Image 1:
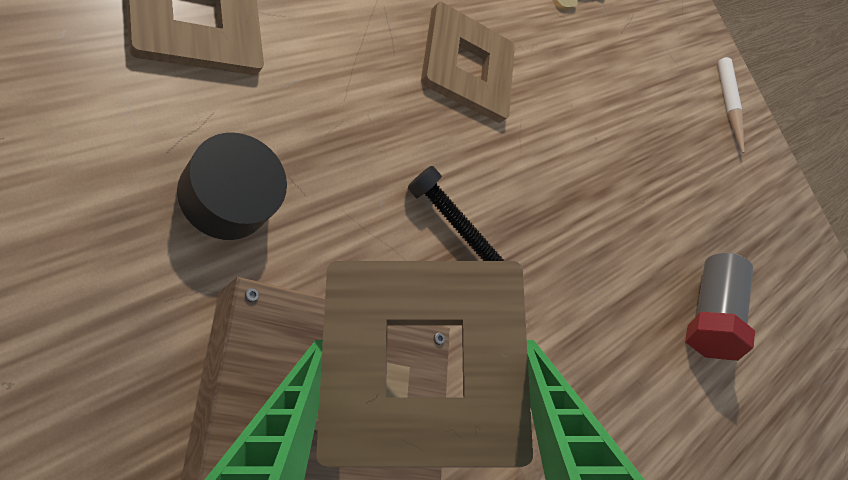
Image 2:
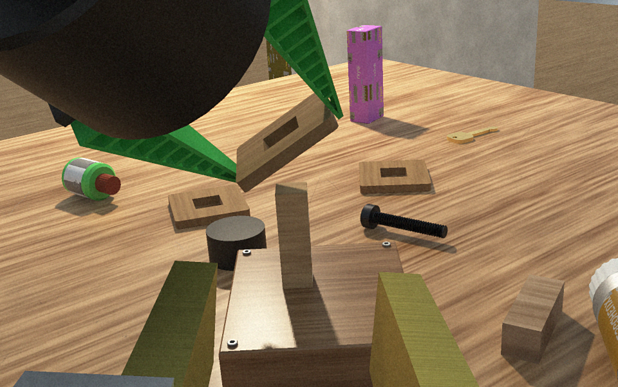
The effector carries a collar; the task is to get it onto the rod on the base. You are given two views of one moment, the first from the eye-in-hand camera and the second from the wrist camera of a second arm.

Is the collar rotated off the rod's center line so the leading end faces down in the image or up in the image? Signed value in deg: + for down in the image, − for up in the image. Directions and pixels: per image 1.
10
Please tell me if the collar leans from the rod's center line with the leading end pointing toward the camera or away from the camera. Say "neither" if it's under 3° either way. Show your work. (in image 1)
Leading end at (424, 362)
10 mm back along its center line: (424, 354)
If it were straight, that would be at (446, 356)
The difference has a component of 17.4 px toward the camera
At about 3.48 px/mm, that's 17.4 / 3.48 = 5.0 mm
Its tail end leans asin(5.0 / 10) = 30° that way, so its leading end points away from the camera
Answer: Away
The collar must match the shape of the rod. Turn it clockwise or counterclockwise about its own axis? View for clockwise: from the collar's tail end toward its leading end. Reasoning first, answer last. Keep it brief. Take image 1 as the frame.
Across its leading end, its midline runs from (325, 362) to (524, 362)
Matched to the rod, that would run from (326, 354) to (524, 370)
So it's rolled about 5° counterclockwise
Answer: Clockwise
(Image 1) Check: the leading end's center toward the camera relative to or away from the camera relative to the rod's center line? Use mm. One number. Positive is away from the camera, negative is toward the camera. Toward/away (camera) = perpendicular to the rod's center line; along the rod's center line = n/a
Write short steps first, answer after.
Image 1: leading end at (424, 362), rod at (384, 389)
Image 2: leading end at (288, 143), rod at (291, 188)
Let g be the gap along the axis, d the offset away from image 1's camera, and s the offset downward in image 1
s ≈ -3.8 mm
In image 1 it looks 11.2 mm out along the axis: 0.49 g + 0.87 d + 0.02 s = 11.2
In image 2 it looks 20.3 mm out along the axis: 0.93 g + 0.13 d - 0.35 s = 20.3
Solving: g = 20.2 mm, d = 1.6 mm
Answer: 1.6
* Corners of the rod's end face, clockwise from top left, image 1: (363, 357), (409, 367), (405, 420), (358, 412)
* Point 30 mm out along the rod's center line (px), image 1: (445, 373)
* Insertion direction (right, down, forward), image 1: [-0.53, 0.30, 0.80]
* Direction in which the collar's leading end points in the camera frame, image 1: [0.00, 0.36, 0.93]
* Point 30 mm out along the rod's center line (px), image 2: (286, 125)
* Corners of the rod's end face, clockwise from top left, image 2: (275, 183), (306, 181), (306, 193), (274, 195)
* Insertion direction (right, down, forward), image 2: [0.06, 0.92, 0.38]
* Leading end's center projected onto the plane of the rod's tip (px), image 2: (291, 184)
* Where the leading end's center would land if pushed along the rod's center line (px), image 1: (385, 373)
